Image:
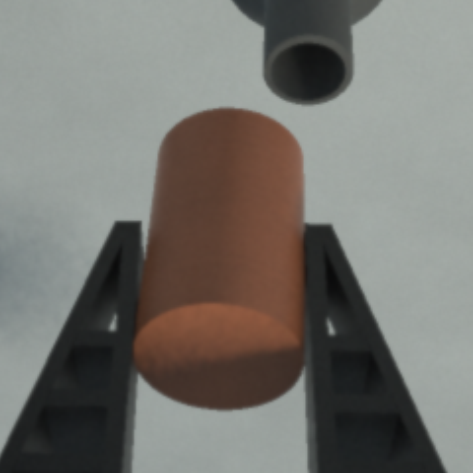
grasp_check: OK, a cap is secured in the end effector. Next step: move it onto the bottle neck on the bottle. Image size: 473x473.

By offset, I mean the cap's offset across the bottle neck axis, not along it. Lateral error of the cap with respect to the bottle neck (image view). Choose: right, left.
Left
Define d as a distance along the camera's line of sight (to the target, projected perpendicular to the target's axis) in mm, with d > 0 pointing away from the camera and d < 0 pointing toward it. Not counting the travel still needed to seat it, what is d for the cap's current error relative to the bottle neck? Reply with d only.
6
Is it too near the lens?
No
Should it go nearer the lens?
Yes
